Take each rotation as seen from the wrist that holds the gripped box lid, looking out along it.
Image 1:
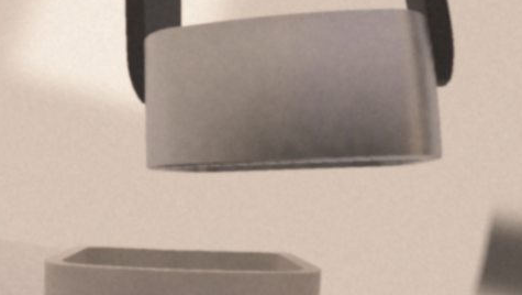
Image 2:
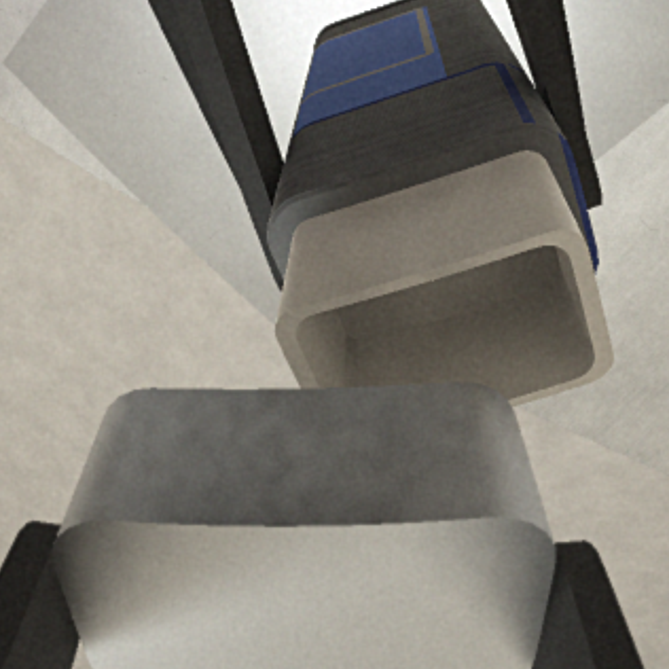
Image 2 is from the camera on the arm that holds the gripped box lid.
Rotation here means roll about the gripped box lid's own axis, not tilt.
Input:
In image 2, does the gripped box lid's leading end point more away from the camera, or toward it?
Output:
away
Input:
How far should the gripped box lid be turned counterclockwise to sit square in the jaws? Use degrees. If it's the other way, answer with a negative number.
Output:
-4
